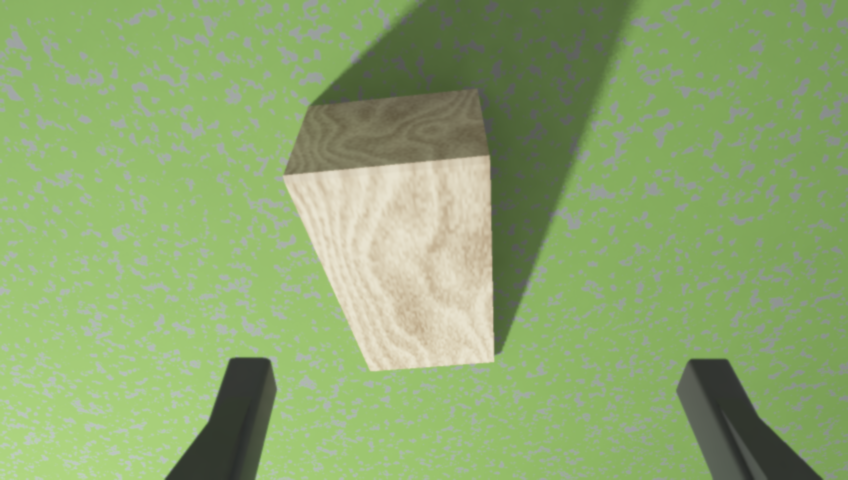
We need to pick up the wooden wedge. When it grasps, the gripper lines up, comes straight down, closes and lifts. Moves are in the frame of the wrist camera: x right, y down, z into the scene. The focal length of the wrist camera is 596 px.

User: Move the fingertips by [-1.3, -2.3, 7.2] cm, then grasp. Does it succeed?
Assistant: Yes.

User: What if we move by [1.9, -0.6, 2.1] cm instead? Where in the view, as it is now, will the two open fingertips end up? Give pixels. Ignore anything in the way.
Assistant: [390, 320] and [727, 321]

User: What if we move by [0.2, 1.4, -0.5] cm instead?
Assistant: [276, 462] and [703, 463]

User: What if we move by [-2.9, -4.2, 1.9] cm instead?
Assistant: [157, 150] and [500, 151]
